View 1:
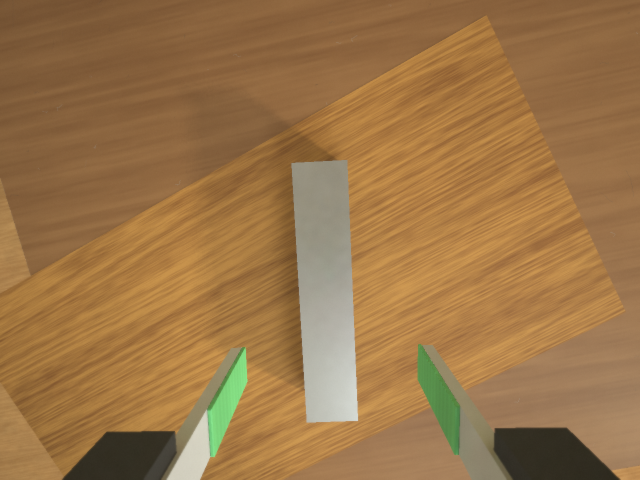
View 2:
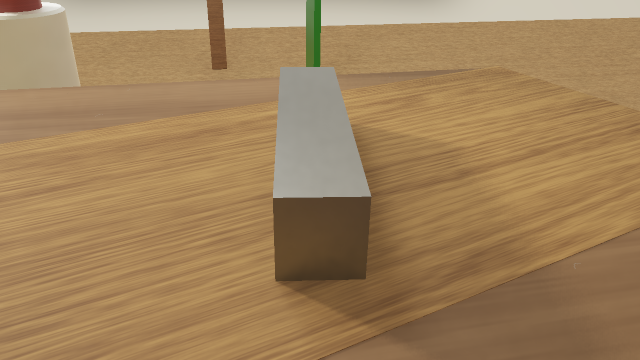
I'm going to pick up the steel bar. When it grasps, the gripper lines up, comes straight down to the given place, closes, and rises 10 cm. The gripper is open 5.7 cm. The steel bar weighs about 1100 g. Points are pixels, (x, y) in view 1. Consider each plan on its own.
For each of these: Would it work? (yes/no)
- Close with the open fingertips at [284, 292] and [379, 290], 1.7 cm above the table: yes
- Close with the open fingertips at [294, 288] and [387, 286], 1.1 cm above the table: yes
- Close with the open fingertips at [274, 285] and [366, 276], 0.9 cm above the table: yes
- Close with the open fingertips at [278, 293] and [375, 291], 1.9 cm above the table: yes
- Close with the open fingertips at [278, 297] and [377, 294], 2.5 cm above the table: yes
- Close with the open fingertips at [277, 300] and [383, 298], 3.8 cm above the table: no
